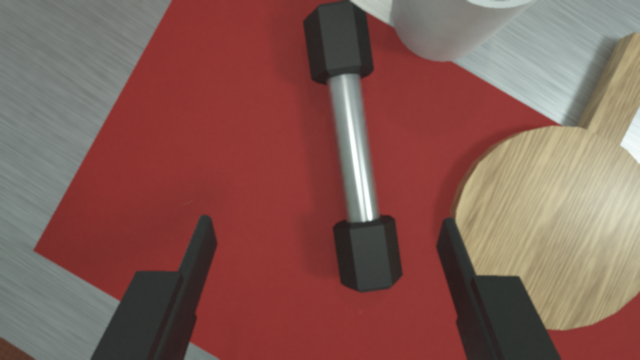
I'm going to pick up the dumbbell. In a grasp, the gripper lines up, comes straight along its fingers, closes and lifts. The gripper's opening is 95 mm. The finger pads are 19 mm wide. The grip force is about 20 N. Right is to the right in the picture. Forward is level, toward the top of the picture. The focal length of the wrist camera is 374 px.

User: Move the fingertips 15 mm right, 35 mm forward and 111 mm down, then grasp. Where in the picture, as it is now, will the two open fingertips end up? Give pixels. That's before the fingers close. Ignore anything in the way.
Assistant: (281, 155) and (413, 156)

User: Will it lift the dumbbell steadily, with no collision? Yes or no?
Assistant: Yes

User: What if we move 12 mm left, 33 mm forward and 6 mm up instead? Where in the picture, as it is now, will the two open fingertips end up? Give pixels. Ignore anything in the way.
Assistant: (180, 151) and (413, 153)

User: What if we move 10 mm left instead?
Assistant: (191, 229) and (413, 231)
